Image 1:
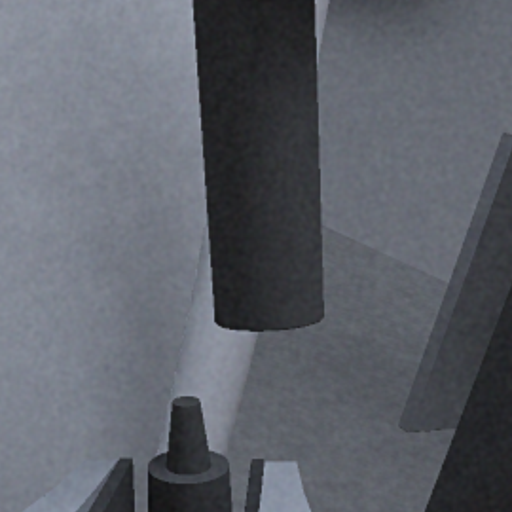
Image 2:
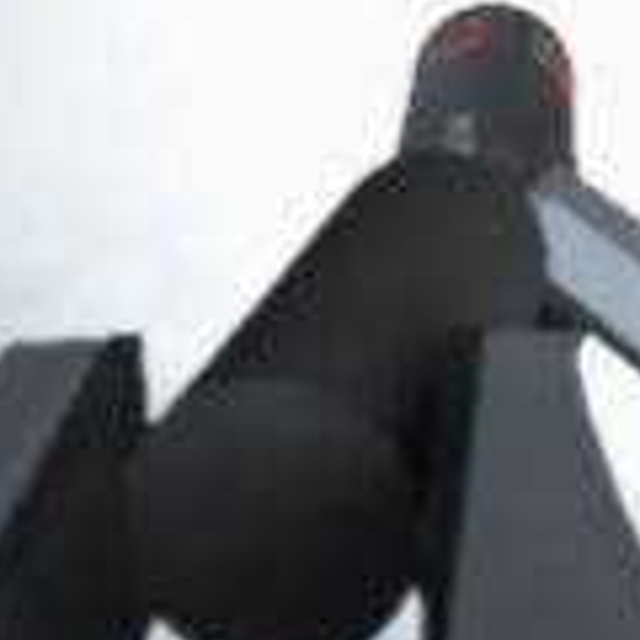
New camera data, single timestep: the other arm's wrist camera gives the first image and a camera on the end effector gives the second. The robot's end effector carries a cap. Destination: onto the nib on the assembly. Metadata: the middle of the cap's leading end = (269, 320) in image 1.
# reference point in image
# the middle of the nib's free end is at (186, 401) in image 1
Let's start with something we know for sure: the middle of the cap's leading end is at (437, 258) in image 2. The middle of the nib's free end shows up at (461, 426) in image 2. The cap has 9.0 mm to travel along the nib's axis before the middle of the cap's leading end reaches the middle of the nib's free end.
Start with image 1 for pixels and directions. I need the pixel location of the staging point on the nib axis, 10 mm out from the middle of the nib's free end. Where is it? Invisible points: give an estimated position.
(183, 335)

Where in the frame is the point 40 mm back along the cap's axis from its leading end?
(255, 29)

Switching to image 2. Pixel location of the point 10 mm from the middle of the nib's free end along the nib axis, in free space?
(457, 470)

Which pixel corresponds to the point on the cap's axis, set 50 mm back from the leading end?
(297, 483)

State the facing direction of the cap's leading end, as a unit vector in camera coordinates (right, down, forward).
[0.14, -0.28, 0.95]

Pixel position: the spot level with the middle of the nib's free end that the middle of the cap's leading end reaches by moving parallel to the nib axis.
(441, 226)

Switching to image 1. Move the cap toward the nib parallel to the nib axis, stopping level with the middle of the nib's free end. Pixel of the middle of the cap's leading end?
(269, 376)

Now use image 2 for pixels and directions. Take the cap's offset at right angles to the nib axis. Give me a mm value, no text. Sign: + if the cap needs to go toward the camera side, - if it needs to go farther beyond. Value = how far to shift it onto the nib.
-15.8

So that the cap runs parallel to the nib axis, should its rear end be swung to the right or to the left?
right

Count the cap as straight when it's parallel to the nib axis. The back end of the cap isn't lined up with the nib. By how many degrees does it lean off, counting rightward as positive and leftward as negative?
-6.7°
